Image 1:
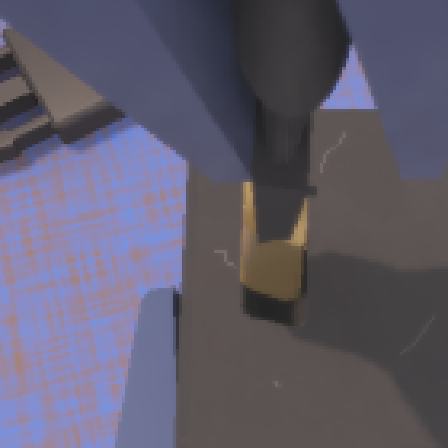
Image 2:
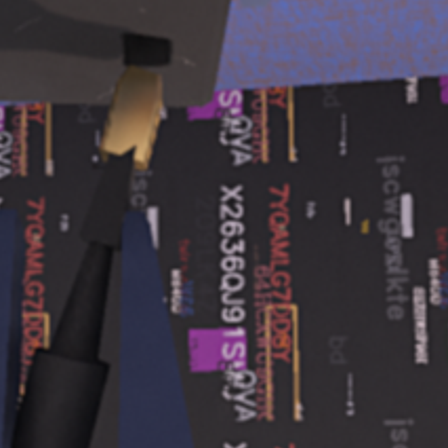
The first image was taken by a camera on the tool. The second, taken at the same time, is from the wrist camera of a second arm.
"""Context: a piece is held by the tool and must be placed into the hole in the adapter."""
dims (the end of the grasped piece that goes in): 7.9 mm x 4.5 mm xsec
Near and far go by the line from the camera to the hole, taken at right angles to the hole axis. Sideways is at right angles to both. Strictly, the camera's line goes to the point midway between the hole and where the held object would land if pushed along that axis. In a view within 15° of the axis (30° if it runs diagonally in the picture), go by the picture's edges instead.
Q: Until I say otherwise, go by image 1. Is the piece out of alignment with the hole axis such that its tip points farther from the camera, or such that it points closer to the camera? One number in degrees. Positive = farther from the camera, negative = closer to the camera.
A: -4
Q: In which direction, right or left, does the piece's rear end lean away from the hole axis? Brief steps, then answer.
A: Tip at (269, 268)
20 mm back along its center line: (285, 94)
If it were straight, that would be at (209, 134)
The difference has a component of 86.1 px right
At about 15.18 px/mm, that's 86.1 / 15.18 = 5.7 mm
Its rear end leans asin(5.7 / 20) = 17° that way, so its tip points left
Answer: Right
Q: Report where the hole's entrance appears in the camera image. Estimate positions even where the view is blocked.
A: (275, 277)
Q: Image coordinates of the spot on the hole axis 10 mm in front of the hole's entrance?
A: (249, 218)
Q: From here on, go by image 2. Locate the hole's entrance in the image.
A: (146, 52)
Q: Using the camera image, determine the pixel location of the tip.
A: (145, 75)
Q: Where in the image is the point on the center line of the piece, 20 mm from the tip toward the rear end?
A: (95, 271)
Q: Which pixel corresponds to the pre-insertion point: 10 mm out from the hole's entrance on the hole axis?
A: (145, 147)
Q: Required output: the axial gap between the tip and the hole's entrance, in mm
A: 2.8
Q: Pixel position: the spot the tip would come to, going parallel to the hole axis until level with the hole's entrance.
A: (145, 50)
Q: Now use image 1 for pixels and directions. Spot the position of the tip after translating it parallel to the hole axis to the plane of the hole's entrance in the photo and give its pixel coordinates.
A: (276, 283)
